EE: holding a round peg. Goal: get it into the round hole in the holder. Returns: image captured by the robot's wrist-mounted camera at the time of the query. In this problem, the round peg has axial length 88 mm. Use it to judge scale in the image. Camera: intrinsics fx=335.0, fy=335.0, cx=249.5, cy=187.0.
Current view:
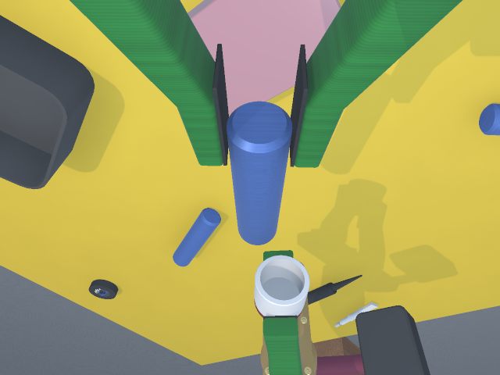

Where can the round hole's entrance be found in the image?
[282, 278]
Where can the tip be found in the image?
[257, 227]
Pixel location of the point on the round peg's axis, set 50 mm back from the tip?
[258, 182]
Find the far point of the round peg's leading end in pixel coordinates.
[258, 213]
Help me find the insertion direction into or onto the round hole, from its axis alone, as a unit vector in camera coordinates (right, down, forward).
[0.00, 0.67, 0.74]
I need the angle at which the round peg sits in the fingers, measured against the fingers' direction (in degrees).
0°
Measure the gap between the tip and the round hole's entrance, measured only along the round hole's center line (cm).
0.26 cm
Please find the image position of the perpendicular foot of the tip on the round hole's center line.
[282, 276]
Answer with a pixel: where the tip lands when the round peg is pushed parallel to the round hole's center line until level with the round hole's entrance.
[257, 230]
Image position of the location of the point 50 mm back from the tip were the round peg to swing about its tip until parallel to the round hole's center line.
[259, 160]
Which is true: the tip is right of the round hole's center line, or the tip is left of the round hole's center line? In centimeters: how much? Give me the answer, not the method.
Left, 1.51 cm
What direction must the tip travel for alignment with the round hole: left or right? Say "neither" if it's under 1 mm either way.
Right
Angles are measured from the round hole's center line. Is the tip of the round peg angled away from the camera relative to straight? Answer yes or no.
yes
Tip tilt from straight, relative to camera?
13° away from the camera.
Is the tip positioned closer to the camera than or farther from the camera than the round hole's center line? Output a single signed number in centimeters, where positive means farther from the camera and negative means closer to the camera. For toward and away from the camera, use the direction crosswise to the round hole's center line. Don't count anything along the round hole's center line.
2.71
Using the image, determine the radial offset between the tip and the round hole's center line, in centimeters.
3.10 cm
